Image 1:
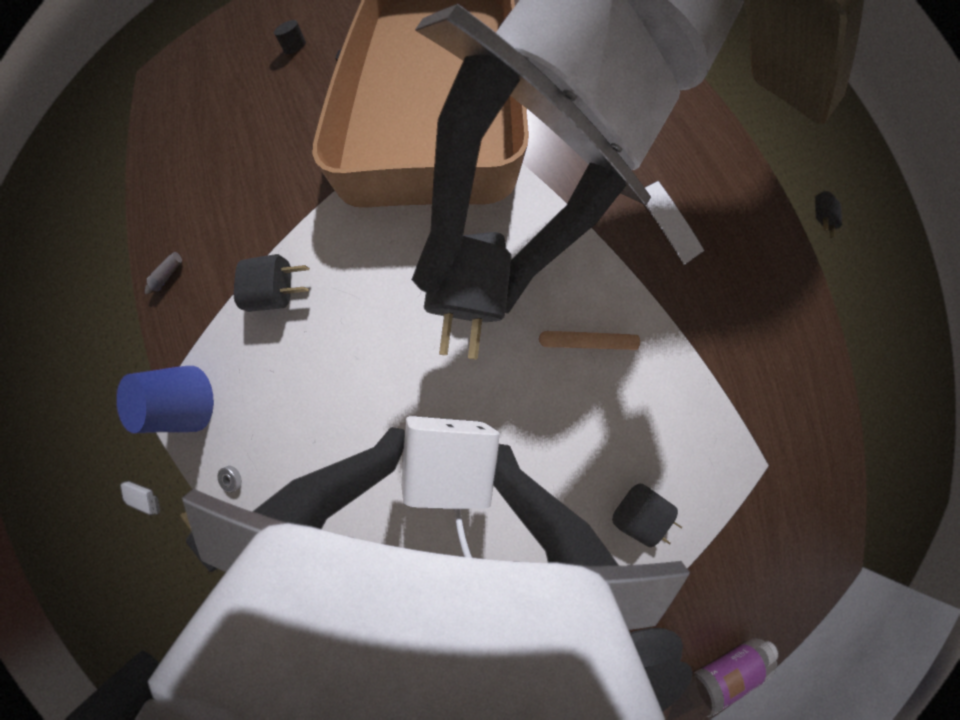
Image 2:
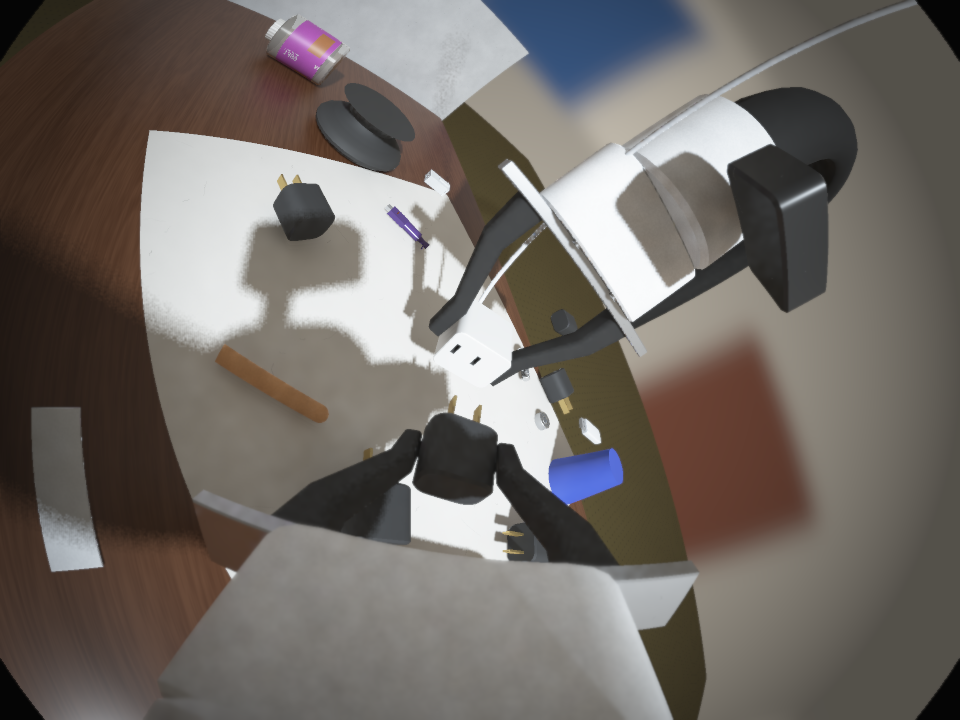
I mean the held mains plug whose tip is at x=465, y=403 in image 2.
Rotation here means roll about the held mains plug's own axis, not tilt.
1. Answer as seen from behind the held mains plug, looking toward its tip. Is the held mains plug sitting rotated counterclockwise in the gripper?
no
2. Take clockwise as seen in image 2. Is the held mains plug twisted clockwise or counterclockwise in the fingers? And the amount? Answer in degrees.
clockwise, 19 deg
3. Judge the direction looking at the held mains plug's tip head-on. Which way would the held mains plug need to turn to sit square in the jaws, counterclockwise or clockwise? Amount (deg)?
clockwise, 19 deg
